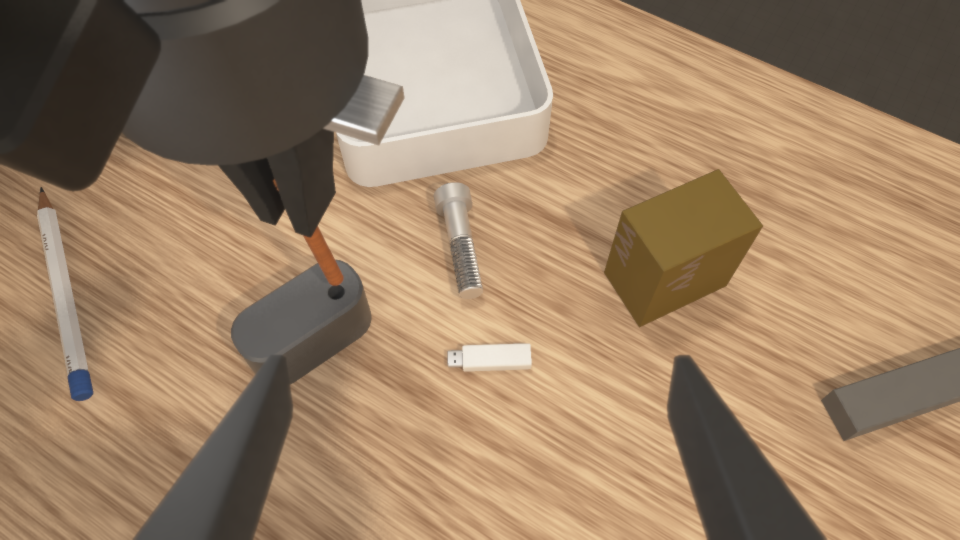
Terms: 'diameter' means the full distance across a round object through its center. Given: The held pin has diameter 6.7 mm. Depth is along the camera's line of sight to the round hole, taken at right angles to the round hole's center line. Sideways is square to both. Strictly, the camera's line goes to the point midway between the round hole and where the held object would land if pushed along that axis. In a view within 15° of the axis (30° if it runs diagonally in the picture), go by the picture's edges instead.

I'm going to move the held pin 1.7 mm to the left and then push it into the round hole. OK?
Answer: No. Swing the held pin's upper end 4.3 degrees to the right and 4.2 degrees toward the viewer, pivoting on its leading end. Then make that move, and push it straight in.
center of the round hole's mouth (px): (336, 291)
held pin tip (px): (335, 278)
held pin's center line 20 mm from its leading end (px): (322, 254)
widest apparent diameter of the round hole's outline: 17 px
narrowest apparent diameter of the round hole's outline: 15 px
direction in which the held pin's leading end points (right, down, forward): [0.10, 0.50, 0.86]
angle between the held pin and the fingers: 6.1 degrees
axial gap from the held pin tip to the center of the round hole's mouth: 11.4 mm
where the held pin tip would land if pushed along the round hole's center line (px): (340, 290)
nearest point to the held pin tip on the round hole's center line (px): (331, 279)
